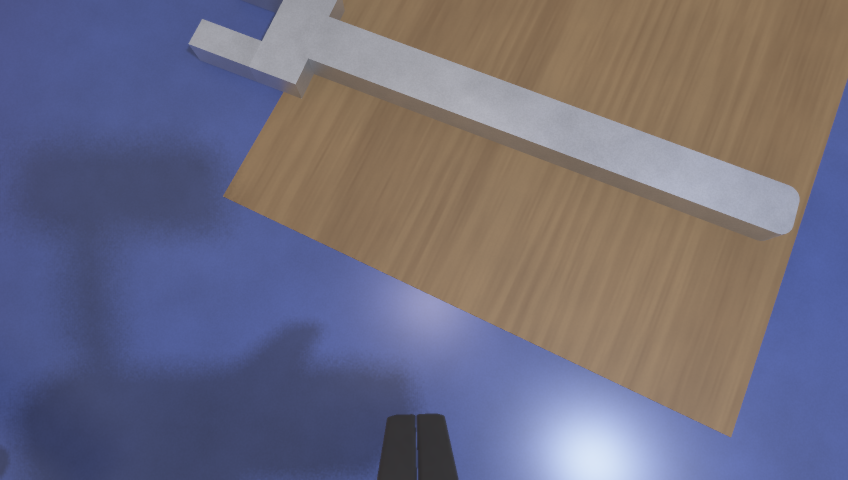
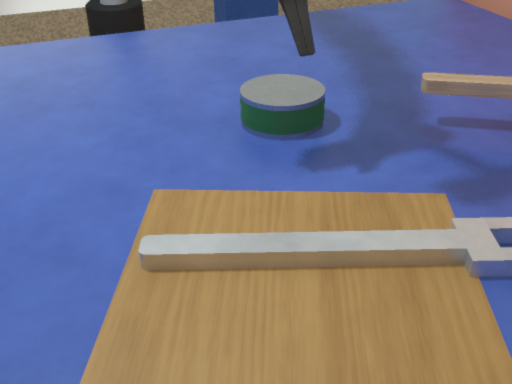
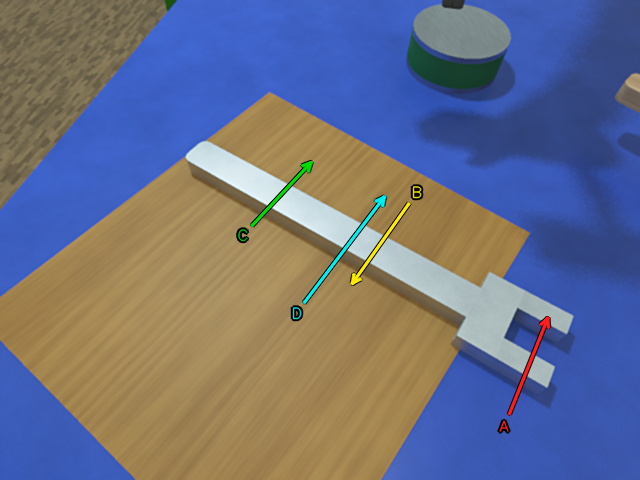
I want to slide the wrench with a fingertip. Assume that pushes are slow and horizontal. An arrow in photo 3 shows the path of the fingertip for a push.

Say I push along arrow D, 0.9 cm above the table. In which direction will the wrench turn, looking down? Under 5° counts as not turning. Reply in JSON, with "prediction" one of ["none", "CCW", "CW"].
{"prediction": "CW"}
